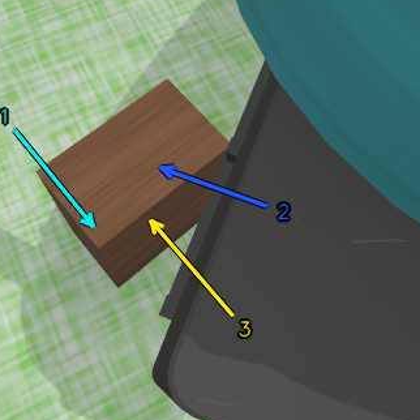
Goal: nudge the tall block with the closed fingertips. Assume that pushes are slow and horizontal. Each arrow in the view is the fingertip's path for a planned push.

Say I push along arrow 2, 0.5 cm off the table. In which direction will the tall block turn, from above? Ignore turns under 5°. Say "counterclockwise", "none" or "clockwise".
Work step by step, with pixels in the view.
The push goes from (265, 205) to (162, 168).
In the view, it goes mostly left.
The center of mass is at (140, 194). Projected to the push's height, it's at (143, 217).
The push's line passes above the center of mass.
Pushing left, above the center of mass, turns it counterclockwise.
Answer: counterclockwise
